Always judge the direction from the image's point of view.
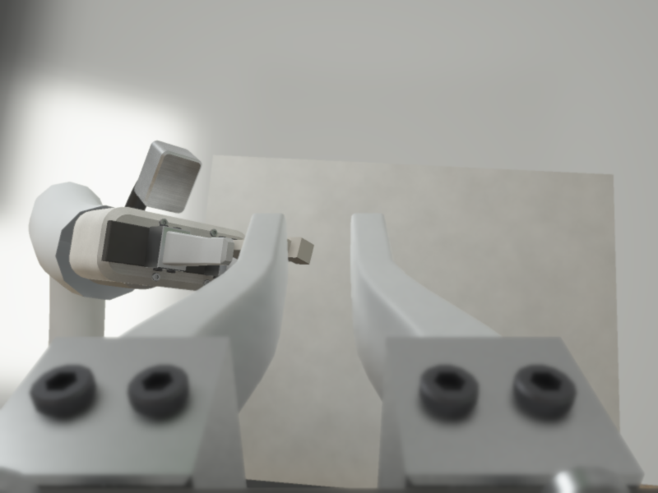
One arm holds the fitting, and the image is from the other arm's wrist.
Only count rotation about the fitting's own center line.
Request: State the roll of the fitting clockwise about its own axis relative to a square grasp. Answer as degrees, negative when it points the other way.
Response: 11.5
